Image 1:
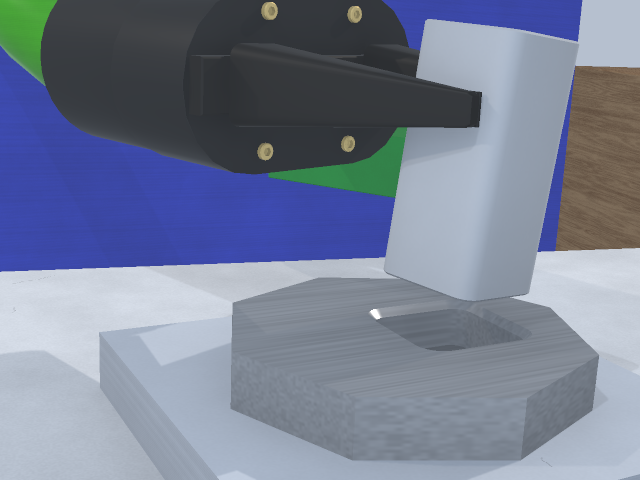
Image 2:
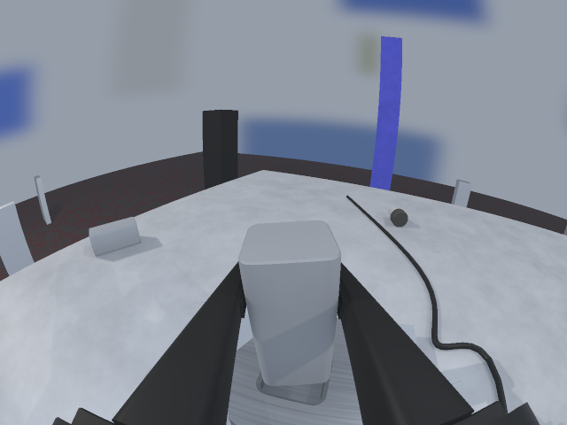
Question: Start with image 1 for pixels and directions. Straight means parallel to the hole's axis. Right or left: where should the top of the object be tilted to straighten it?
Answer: left
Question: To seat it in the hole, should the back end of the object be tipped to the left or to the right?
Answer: left
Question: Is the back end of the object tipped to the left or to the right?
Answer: right
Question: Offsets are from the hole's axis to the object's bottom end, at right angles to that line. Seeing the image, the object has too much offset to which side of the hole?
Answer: The right
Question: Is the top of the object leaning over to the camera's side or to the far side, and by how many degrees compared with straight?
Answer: To the far side, 3 degrees.
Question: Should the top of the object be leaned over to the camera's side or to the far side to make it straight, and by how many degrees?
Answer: To the camera's side, 3 degrees.
